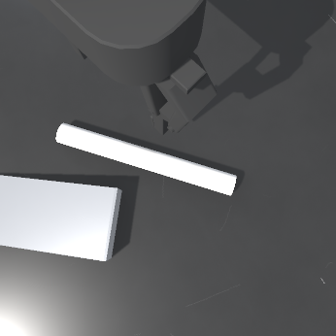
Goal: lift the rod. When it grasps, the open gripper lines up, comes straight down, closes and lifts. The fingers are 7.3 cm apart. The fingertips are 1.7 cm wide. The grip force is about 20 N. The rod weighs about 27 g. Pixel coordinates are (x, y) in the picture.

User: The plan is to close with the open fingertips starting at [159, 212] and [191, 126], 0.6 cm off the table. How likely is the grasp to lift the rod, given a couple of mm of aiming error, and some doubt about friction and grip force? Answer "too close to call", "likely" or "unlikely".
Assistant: likely
